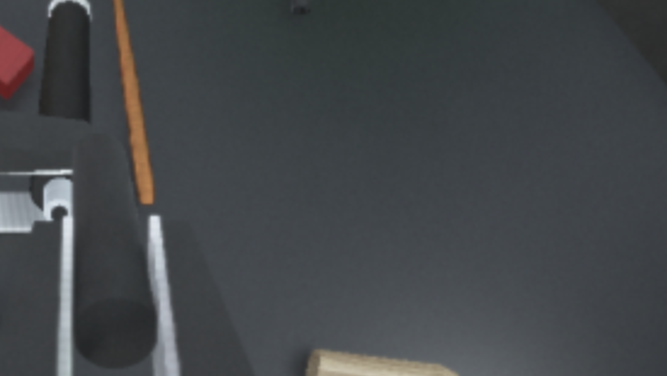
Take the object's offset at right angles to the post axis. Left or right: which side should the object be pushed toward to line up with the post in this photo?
left

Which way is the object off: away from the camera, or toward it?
toward

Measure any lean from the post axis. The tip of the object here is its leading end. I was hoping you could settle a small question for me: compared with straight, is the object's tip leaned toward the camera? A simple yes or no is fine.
No

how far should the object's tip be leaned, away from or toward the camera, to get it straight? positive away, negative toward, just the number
-9.7°
